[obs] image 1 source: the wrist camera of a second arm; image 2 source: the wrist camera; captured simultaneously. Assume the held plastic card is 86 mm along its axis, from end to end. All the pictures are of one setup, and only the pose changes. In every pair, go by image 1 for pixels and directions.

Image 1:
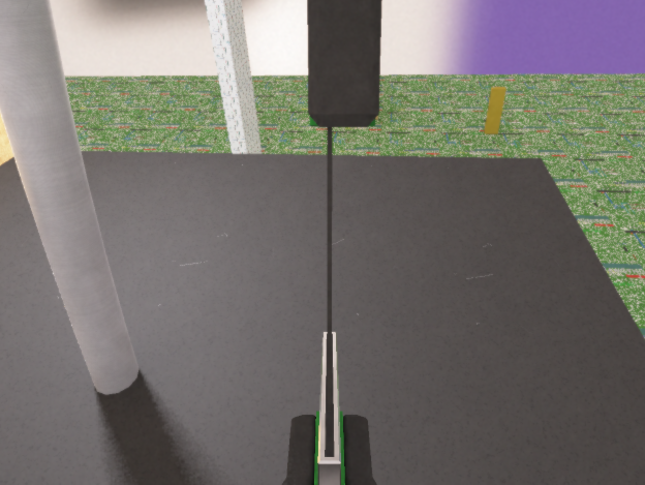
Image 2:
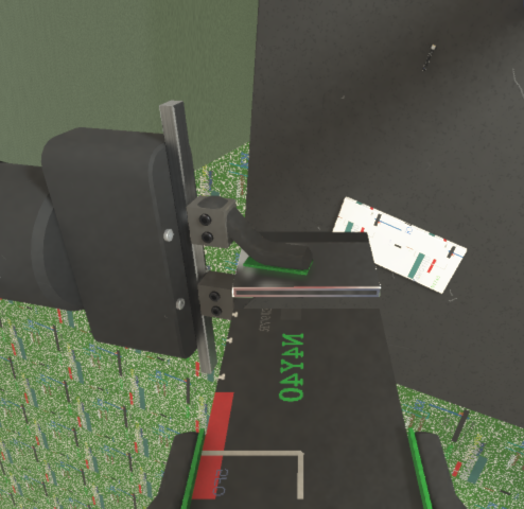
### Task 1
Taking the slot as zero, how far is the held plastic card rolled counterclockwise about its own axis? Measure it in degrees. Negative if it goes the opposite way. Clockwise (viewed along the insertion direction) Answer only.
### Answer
0

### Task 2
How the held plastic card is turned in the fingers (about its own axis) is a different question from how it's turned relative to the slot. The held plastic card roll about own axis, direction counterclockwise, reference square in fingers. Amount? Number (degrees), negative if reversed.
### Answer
0

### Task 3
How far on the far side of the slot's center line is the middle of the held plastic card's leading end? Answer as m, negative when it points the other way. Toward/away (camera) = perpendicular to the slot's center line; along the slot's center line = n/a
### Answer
0.000

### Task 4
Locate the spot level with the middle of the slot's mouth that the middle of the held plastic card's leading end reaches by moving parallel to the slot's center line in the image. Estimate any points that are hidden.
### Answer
(329, 381)

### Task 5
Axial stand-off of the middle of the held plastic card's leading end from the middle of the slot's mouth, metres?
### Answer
0.011 m

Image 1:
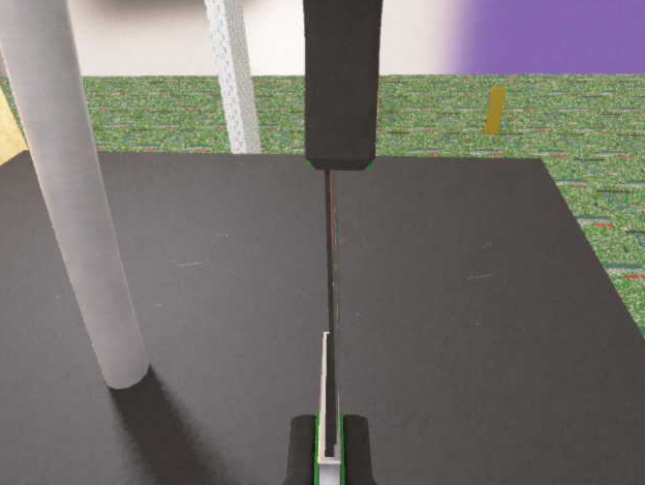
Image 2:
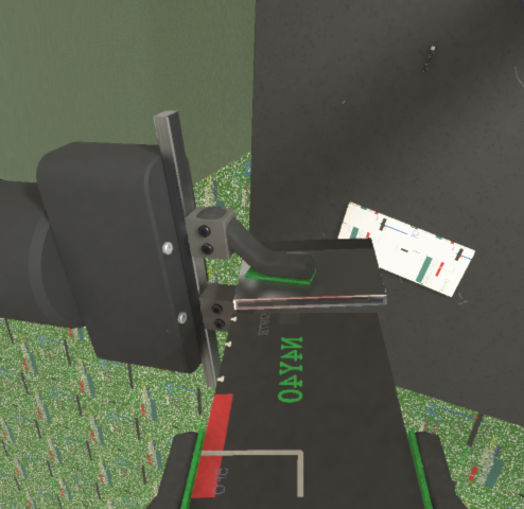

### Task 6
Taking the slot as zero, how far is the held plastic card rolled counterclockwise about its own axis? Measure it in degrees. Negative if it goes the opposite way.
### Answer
-2

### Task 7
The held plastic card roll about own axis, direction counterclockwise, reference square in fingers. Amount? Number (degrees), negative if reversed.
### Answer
0

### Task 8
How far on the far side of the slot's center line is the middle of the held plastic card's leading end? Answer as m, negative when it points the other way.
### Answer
-0.002

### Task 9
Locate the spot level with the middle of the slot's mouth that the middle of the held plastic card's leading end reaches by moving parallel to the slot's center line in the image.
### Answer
(337, 386)

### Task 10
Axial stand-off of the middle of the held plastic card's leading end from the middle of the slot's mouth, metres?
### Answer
0.004 m

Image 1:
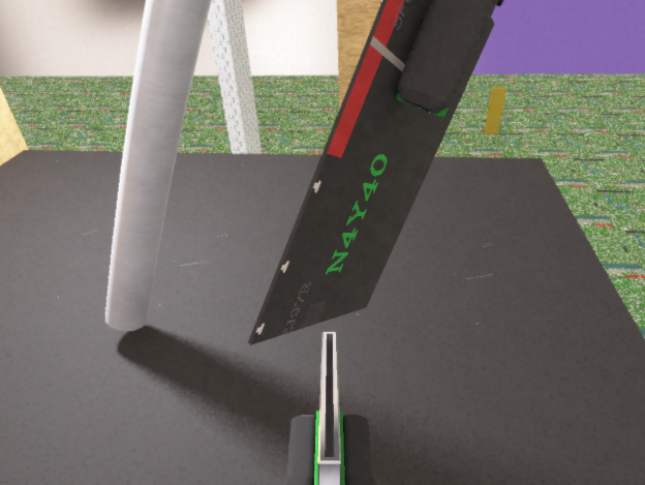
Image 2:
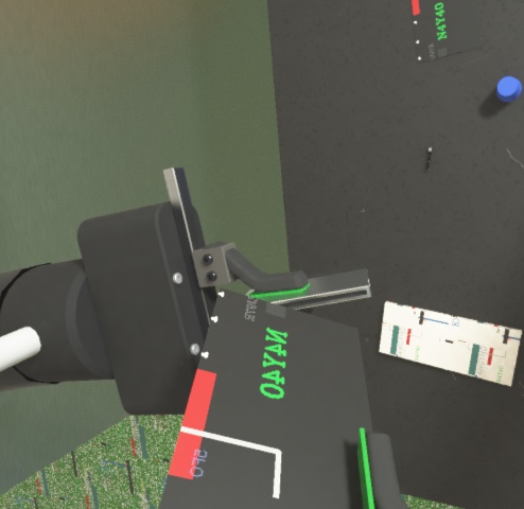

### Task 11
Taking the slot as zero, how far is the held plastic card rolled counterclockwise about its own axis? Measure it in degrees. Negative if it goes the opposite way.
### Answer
-33

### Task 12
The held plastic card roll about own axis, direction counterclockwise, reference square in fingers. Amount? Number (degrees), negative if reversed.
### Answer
-20

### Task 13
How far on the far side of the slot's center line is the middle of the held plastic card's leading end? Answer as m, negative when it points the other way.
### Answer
-0.001

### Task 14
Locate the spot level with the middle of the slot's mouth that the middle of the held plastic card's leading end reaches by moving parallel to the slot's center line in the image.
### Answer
(319, 384)

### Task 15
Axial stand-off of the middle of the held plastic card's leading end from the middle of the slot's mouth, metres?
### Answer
0.018 m

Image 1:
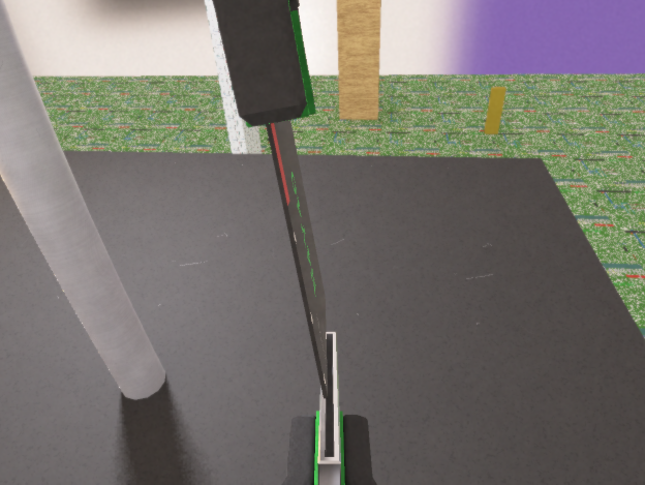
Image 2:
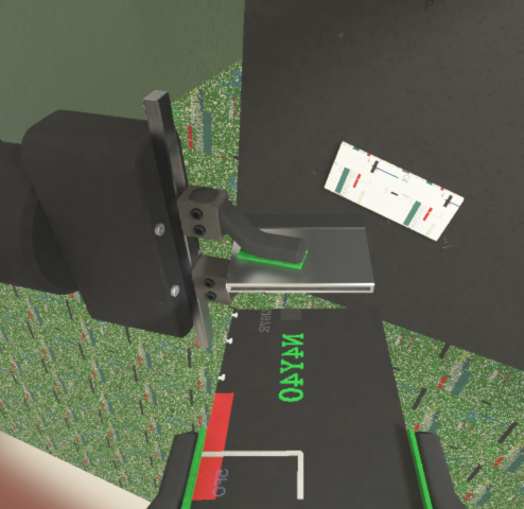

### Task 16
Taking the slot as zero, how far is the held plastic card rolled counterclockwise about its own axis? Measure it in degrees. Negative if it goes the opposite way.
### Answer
+1

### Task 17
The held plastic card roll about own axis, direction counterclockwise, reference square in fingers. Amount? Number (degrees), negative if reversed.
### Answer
+1

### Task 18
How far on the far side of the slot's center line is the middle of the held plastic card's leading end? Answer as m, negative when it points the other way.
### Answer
+0.002

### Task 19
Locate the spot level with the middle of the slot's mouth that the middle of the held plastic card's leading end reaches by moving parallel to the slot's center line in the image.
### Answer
(324, 377)

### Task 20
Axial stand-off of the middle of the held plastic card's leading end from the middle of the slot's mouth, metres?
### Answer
0.012 m

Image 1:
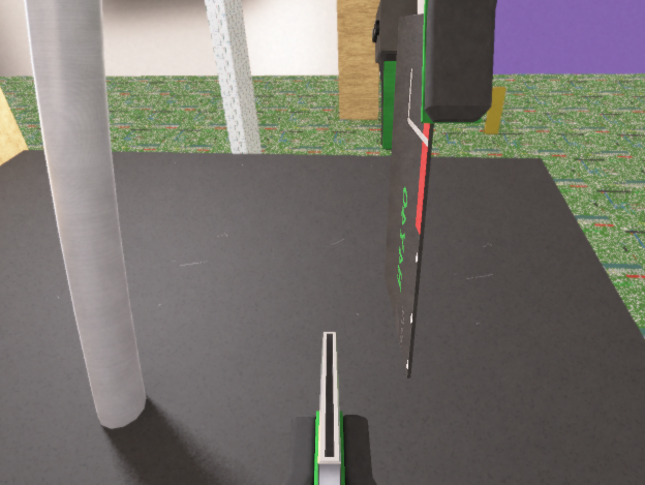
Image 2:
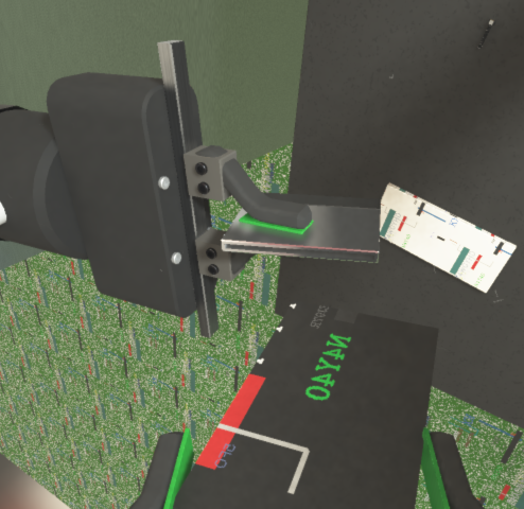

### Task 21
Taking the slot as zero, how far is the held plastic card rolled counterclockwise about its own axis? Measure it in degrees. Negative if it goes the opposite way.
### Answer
0

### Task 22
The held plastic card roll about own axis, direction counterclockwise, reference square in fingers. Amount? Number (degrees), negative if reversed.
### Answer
0

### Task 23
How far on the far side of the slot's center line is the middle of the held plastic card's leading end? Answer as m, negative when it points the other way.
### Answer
+0.027

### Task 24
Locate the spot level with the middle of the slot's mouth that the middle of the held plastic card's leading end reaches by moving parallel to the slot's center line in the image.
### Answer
(394, 337)

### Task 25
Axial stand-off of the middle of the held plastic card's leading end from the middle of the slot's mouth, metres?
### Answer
0.006 m

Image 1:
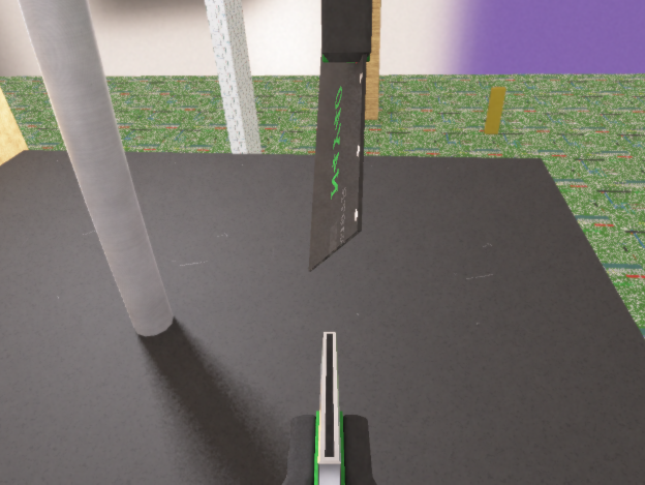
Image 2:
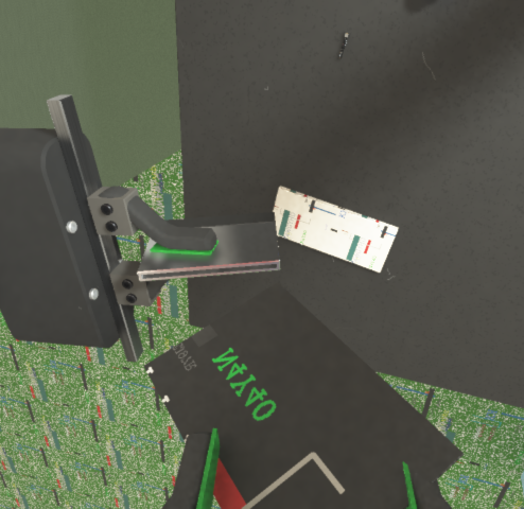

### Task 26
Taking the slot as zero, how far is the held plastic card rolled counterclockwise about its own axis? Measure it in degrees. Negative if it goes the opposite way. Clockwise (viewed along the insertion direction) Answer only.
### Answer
+12

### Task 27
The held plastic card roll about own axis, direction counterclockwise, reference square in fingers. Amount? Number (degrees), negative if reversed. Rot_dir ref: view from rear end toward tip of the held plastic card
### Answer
+13

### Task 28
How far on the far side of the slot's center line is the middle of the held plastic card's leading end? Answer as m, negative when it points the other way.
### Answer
+0.004

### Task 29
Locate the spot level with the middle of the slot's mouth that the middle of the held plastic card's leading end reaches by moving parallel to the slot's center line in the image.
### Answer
(329, 373)

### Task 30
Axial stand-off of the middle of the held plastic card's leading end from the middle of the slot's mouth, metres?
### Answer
0.034 m
